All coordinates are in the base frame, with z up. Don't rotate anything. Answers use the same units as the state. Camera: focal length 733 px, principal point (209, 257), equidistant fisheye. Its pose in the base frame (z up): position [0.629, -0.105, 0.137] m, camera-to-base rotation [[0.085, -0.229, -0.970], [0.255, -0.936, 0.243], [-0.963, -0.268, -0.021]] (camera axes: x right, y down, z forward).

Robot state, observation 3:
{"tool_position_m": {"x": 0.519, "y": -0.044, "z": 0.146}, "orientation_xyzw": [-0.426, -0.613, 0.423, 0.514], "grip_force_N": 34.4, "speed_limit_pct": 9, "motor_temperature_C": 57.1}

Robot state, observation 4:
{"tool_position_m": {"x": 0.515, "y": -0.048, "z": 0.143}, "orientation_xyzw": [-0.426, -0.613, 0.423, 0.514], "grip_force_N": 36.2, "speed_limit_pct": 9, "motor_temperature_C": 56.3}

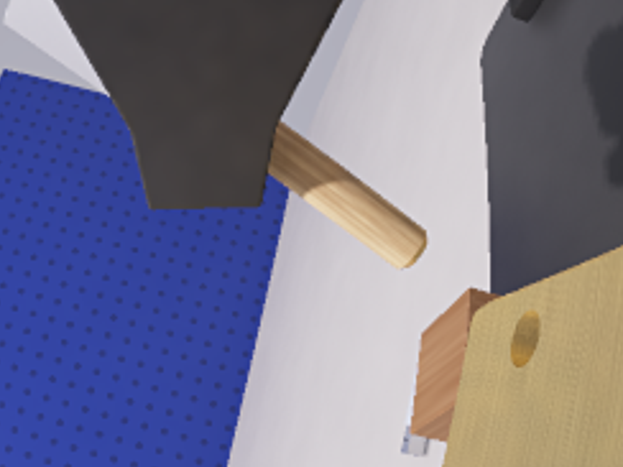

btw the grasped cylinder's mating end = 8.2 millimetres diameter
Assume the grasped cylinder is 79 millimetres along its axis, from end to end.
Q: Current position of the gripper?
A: {"x": 0.515, "y": -0.048, "z": 0.143}
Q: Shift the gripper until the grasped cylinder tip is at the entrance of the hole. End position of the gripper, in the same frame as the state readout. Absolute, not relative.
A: {"x": 0.525, "y": -0.060, "z": 0.125}
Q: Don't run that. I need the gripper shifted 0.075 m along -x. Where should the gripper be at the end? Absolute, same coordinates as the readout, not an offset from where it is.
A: {"x": 0.440, "y": -0.048, "z": 0.143}
